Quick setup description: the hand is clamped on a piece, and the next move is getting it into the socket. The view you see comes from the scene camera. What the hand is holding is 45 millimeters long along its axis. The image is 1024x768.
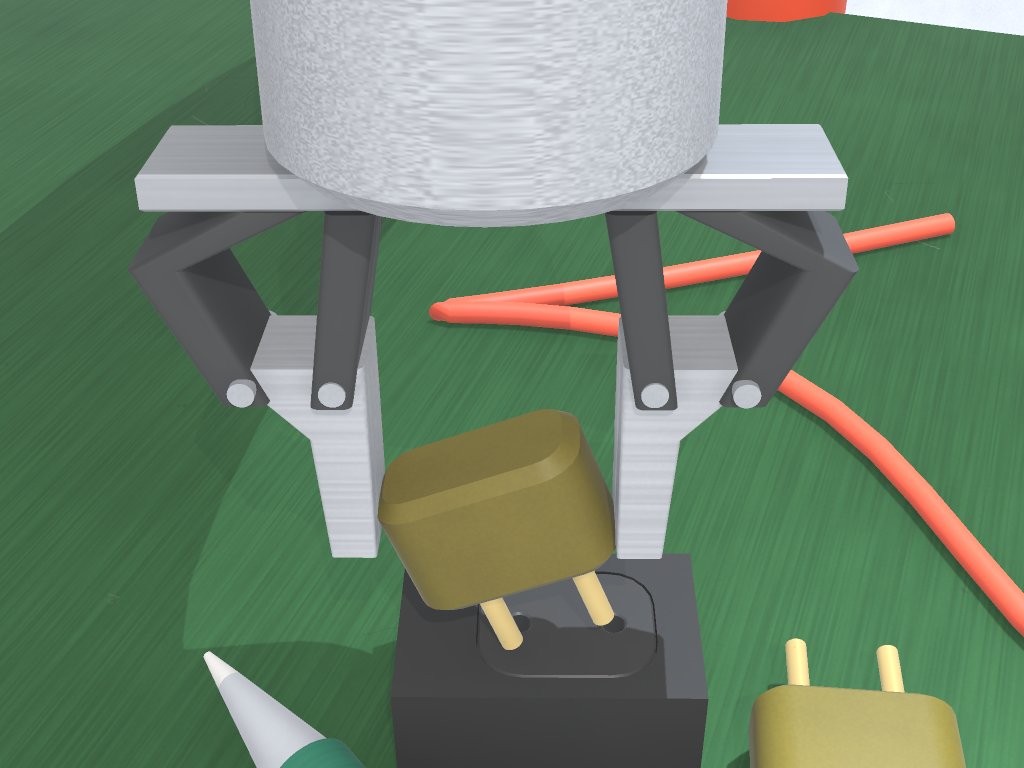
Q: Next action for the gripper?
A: Swing the piece's top 21° right and 4° closer to the camera, pivoting on its tip. Move the piece 1 mm right and 6 mm farther from the camera. Then slide it straight in.
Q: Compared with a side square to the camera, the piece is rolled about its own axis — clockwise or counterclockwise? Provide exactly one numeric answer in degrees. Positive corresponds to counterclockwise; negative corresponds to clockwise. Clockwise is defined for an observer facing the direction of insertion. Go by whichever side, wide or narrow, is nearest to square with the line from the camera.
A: -18
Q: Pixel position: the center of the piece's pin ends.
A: x=558, y=631
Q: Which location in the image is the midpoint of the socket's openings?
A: x=566, y=622
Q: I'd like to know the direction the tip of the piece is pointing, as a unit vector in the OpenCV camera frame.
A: [0.37, 0.79, 0.49]
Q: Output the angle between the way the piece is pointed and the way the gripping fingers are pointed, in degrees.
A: 21°
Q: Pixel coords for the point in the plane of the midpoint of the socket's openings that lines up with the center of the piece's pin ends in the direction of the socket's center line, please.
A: x=558, y=646
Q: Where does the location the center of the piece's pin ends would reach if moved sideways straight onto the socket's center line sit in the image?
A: x=566, y=607
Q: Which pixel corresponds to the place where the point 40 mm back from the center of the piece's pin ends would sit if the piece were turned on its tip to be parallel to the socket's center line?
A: x=561, y=476
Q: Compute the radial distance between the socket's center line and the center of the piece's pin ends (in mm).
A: 7 mm
